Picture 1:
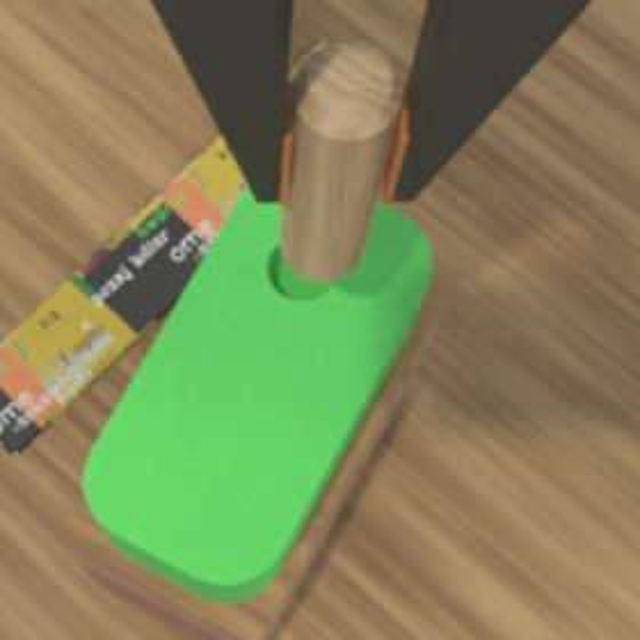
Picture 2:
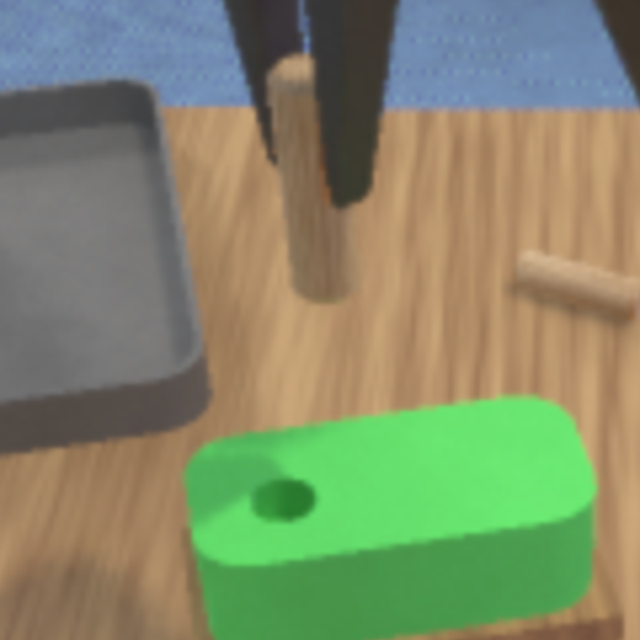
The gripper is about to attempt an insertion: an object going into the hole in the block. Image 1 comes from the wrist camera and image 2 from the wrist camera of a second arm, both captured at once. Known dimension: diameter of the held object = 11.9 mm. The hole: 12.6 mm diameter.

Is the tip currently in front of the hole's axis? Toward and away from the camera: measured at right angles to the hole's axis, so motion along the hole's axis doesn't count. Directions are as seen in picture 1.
yes
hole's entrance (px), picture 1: (302, 268)
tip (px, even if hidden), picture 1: (321, 246)
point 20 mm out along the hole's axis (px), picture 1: (309, 216)
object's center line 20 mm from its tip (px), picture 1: (333, 176)
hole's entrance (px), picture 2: (283, 500)
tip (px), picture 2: (327, 289)
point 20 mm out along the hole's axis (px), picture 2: (272, 415)
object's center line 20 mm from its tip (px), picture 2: (316, 185)
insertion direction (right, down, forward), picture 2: [0.01, 0.68, 0.73]
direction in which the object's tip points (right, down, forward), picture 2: [0.01, 0.68, 0.73]
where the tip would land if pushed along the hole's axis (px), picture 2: (344, 466)
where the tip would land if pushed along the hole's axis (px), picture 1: (305, 345)
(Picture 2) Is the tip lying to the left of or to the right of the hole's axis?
right
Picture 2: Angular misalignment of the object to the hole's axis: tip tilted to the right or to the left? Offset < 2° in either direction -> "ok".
ok
